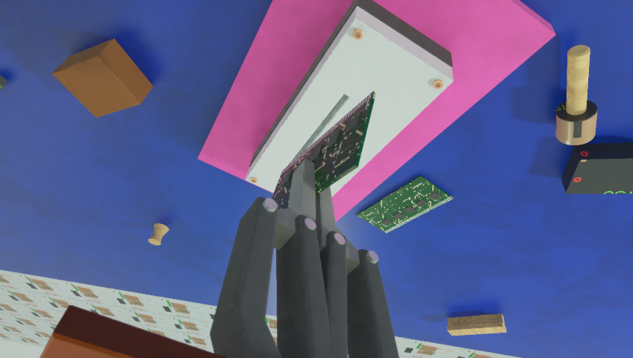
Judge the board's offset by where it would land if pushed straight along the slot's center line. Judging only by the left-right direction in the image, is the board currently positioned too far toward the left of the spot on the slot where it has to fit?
No

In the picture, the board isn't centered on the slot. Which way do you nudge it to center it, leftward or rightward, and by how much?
Leftward, 5 mm

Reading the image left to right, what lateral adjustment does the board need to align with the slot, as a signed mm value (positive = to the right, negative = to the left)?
-5 mm

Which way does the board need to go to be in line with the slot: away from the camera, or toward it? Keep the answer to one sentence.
It needs to go away from the camera.

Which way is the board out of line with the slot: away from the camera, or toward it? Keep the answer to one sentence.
It is out of line toward the camera.

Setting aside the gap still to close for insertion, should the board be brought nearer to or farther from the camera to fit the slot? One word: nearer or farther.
farther

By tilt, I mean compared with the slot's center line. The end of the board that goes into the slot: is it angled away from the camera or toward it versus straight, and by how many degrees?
Toward the camera, 5.7°

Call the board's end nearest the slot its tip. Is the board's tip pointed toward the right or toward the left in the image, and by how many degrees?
Toward the right, 4.8°

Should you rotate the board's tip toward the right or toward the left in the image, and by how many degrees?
Toward the left, 4.8°

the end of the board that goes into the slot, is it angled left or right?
right

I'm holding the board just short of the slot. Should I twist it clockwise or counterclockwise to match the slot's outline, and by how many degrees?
Counterclockwise, 4.8 degrees.

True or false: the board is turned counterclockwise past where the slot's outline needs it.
False

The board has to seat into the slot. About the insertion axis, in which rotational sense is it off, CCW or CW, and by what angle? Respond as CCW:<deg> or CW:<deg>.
CW:4.8
